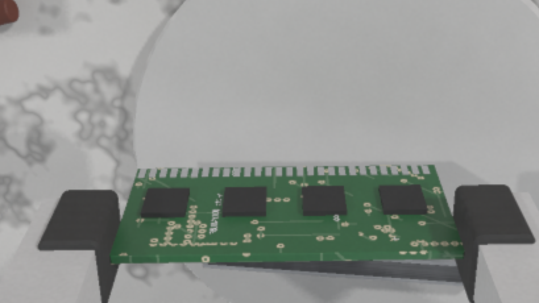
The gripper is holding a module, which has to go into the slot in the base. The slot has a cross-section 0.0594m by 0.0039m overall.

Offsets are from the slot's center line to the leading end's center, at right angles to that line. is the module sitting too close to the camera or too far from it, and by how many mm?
too close to the camera, 22 mm
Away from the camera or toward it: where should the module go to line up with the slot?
Away from it
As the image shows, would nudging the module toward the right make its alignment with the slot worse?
No
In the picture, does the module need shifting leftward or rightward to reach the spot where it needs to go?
It needs shifting rightward.
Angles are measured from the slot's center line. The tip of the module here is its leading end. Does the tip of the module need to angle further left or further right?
Further right
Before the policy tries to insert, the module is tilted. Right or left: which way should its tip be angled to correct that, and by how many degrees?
Right, 9 degrees
